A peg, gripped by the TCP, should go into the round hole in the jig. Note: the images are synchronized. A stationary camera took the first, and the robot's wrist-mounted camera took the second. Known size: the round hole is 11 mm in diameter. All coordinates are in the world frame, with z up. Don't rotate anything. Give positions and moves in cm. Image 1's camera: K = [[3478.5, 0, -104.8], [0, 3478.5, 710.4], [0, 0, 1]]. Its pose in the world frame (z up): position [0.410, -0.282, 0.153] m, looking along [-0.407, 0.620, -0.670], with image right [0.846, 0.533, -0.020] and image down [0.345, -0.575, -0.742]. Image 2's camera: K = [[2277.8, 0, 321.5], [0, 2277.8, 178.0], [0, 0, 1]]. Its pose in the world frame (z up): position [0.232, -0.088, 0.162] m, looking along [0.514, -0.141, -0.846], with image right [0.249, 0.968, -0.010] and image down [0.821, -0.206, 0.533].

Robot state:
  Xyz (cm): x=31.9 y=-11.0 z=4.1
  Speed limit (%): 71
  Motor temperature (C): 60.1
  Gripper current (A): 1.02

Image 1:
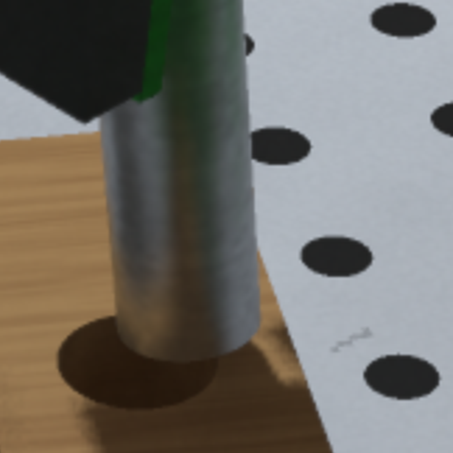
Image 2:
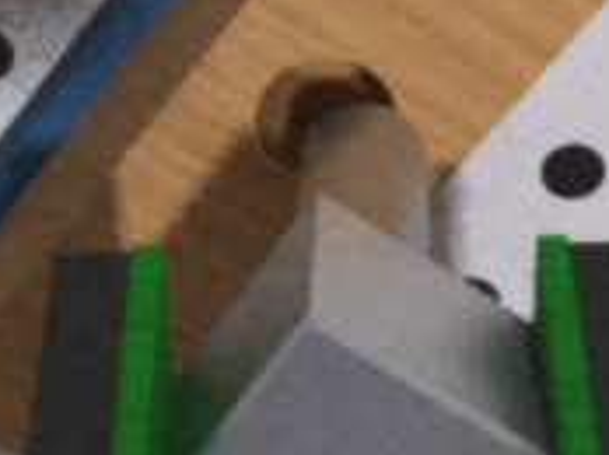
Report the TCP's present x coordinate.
31.9 cm

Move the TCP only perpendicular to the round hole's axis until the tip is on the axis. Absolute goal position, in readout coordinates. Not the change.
x=31.6 y=-11.2 z=4.1
